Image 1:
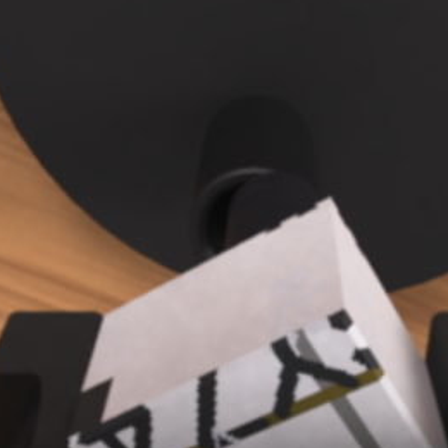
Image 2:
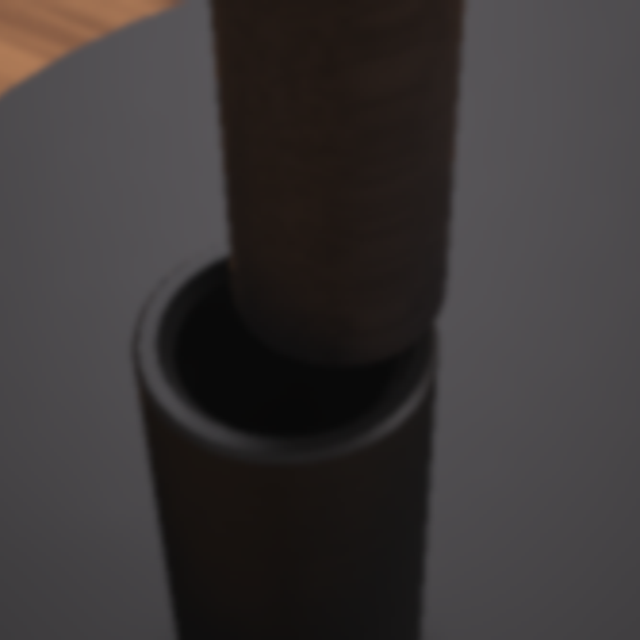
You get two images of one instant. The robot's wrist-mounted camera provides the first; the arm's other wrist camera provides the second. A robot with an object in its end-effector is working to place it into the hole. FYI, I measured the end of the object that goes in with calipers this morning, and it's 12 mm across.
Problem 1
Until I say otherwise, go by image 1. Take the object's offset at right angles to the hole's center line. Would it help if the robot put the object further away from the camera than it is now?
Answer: Yes

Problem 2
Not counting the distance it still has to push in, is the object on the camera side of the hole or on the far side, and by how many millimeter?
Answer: On the camera side, 3.0 mm.

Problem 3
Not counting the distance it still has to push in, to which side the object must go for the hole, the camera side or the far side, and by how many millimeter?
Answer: To the far side, 3.0 mm.

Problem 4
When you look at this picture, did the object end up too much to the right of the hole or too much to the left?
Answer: right

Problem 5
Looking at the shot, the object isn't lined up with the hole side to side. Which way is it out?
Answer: Right

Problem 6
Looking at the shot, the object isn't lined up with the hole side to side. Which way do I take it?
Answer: Left
